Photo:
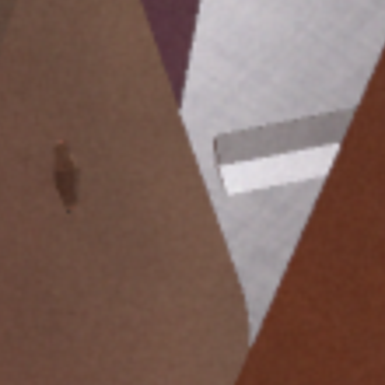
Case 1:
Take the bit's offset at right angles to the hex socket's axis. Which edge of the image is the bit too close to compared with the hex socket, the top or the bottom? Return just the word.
bottom
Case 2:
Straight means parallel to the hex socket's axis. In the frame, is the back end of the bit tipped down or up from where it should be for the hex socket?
up
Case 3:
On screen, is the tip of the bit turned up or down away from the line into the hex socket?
down
